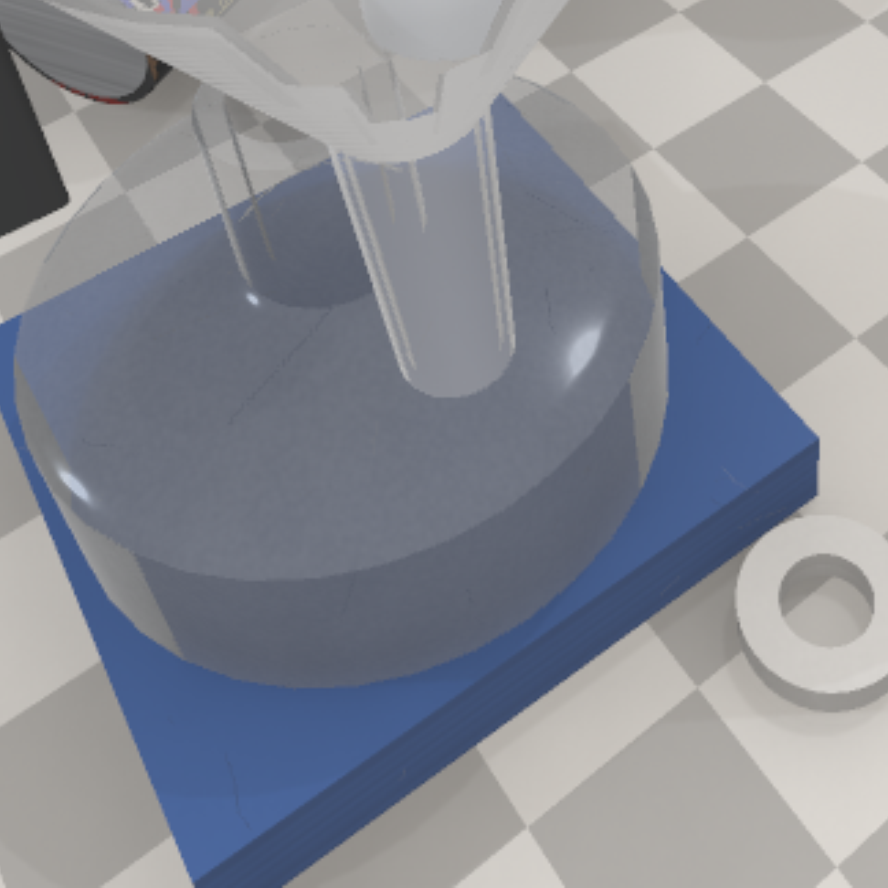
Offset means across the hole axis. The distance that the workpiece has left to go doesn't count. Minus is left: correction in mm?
-8 mm
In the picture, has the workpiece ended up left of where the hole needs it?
No
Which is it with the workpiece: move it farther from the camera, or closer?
Move it farther from the camera, 33 mm.
